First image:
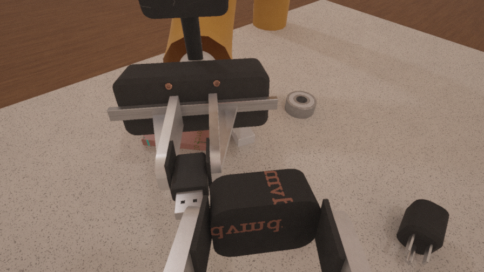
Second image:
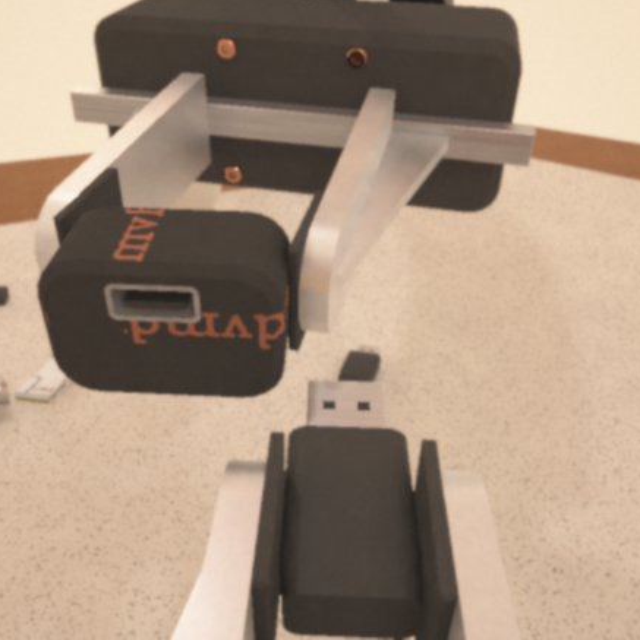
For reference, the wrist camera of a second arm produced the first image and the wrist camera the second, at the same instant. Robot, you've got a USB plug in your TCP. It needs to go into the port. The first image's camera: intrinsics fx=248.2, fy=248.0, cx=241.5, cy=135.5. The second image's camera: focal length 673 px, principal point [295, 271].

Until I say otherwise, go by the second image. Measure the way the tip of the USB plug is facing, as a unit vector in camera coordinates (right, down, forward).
[0.04, -0.55, 0.83]

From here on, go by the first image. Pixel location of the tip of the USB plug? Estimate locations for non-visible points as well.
[189, 215]

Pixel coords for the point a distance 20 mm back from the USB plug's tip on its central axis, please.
[190, 182]

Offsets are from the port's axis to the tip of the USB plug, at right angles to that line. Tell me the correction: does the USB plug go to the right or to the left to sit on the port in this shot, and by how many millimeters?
To the right, 29.7 millimeters

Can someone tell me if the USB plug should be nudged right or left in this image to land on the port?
It should be nudged right.

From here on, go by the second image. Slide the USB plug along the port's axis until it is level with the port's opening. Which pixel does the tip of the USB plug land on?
[345, 389]

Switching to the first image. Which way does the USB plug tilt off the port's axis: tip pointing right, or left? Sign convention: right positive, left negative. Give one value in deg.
+1

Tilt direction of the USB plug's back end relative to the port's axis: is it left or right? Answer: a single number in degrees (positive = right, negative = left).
-1

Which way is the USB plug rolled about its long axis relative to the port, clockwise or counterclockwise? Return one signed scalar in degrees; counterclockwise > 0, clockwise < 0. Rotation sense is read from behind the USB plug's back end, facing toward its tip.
0

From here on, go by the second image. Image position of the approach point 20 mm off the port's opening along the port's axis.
[115, 397]

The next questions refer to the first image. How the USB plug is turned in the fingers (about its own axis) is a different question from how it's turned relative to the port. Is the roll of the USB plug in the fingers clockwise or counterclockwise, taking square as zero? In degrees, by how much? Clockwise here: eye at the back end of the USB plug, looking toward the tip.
0 deg

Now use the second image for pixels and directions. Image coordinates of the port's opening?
[153, 303]

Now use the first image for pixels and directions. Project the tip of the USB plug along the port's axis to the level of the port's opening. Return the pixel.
[189, 215]

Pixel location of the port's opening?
[259, 181]

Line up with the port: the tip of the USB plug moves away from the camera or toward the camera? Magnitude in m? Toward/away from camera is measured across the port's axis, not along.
Toward, 0.0160 m

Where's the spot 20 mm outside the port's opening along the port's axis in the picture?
[251, 151]

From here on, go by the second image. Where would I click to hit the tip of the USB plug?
[345, 390]

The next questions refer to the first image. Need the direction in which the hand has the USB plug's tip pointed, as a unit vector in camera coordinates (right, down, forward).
[0.14, 0.55, -0.82]

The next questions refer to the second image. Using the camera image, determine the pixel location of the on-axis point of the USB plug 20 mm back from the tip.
[347, 491]
